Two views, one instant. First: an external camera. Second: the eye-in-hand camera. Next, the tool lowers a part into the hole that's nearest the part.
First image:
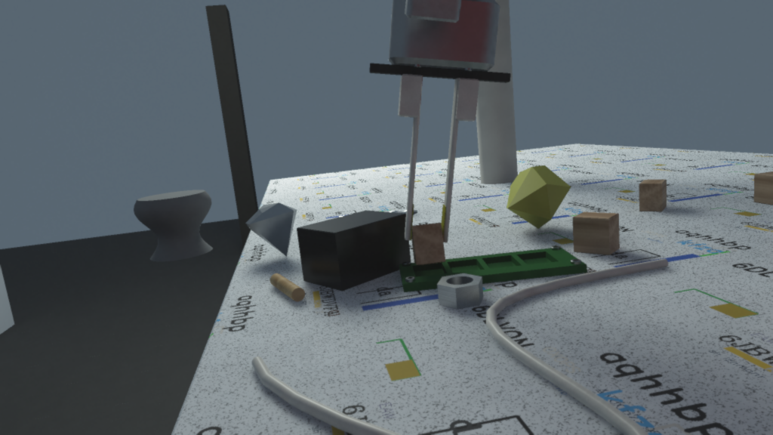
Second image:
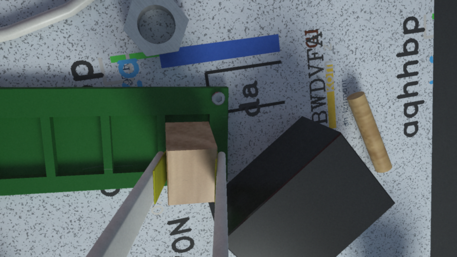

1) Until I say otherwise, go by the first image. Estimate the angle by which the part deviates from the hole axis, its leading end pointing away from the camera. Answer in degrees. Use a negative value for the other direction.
-12.2
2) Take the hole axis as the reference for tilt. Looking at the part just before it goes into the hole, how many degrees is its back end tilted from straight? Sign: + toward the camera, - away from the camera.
-12.2°
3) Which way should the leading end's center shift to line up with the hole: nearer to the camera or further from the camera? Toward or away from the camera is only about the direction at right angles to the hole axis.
nearer
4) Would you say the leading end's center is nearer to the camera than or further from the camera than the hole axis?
further
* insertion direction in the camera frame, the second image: [-0.19, -0.21, 0.96]
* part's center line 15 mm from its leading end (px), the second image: [189, 162]
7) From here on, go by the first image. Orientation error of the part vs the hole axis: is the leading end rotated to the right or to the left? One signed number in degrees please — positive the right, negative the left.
1.5
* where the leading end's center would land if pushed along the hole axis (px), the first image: [430, 268]
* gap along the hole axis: 4.7 mm
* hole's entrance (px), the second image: [188, 142]
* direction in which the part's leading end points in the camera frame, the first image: [0.11, 0.99, -0.03]
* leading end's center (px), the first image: [429, 262]
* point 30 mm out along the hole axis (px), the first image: [425, 229]
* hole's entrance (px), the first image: [429, 269]
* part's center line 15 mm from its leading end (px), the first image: [427, 242]
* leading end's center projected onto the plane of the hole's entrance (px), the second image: [186, 144]
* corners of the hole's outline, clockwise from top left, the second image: [164, 114], [209, 114], [209, 168], [166, 170]
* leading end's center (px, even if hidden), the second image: [187, 147]
